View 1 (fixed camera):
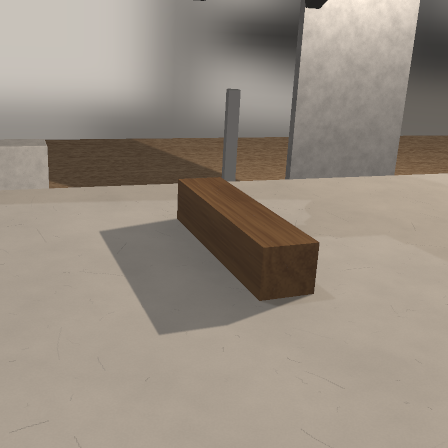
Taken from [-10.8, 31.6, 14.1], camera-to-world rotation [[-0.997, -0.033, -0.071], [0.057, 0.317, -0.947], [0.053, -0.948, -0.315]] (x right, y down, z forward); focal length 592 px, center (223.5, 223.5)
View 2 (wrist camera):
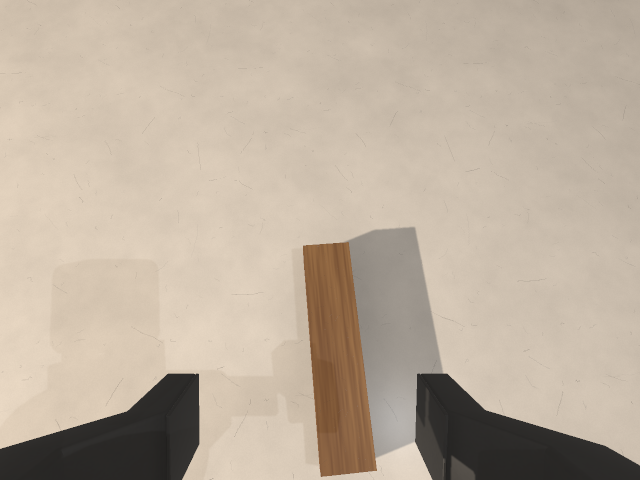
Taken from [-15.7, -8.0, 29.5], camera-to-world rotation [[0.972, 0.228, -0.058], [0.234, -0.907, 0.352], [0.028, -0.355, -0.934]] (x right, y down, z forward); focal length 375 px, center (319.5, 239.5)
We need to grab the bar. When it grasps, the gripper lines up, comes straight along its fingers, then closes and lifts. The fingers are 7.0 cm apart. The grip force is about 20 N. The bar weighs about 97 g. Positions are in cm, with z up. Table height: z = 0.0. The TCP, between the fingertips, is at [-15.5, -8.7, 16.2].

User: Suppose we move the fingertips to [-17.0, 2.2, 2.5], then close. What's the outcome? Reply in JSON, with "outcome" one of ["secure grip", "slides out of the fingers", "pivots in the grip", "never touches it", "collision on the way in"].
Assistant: {"outcome": "secure grip"}

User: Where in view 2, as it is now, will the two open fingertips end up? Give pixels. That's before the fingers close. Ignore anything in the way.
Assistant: [279, 241] and [370, 242]
